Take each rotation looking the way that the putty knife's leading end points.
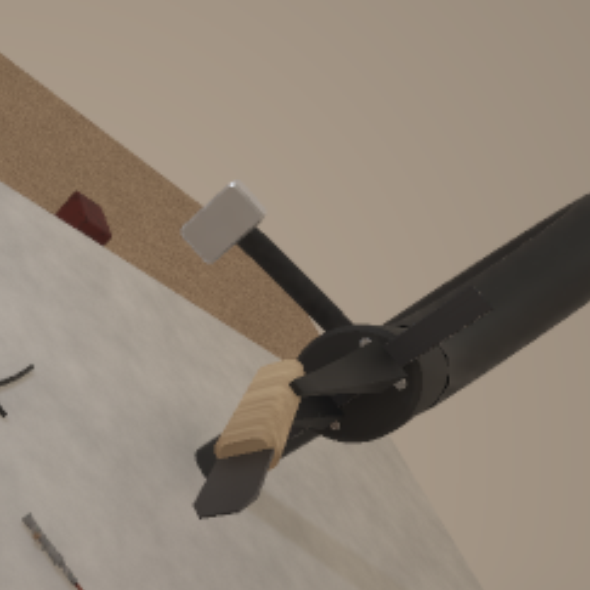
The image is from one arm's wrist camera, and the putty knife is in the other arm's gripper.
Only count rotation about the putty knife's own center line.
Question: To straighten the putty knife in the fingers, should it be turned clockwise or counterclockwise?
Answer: Clockwise
